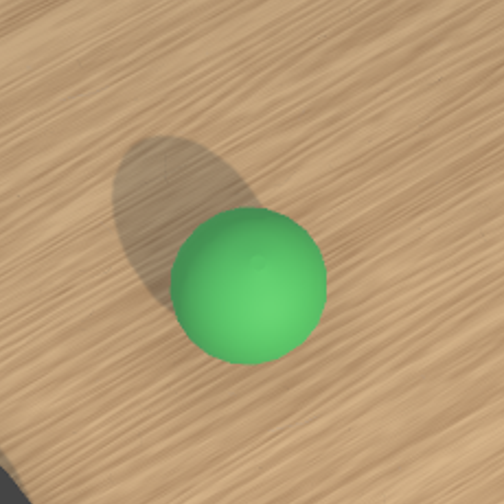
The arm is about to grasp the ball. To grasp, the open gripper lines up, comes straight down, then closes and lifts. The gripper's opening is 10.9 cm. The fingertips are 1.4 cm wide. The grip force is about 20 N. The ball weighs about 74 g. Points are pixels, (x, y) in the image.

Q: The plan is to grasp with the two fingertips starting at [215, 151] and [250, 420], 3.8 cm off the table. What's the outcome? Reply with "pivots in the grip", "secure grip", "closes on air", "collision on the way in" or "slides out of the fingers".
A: secure grip
